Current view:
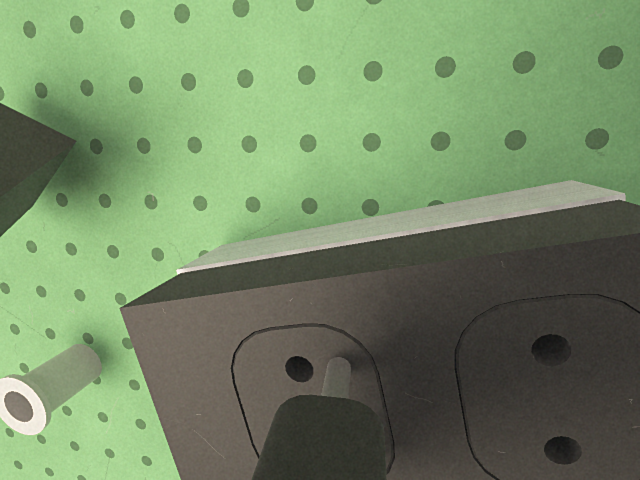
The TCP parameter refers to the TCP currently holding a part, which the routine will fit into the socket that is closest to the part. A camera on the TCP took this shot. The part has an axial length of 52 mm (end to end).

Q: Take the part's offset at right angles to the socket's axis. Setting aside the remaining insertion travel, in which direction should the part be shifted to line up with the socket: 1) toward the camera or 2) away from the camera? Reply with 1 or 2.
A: 2
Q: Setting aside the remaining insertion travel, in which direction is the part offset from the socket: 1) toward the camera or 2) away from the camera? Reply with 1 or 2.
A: 1
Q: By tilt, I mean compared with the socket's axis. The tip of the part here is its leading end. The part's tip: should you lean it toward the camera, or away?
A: toward
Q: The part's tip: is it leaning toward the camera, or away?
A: away
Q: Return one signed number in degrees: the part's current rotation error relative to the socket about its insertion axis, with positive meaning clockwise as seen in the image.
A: 14
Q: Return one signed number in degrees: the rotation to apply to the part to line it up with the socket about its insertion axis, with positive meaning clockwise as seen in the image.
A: -14
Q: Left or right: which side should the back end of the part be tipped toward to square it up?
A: Left
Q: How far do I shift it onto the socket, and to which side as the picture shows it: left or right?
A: 4.8 mm to the left
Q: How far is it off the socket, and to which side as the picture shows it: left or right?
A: 4.8 mm to the right
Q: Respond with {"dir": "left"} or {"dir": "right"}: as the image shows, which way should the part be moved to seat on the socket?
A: {"dir": "left"}
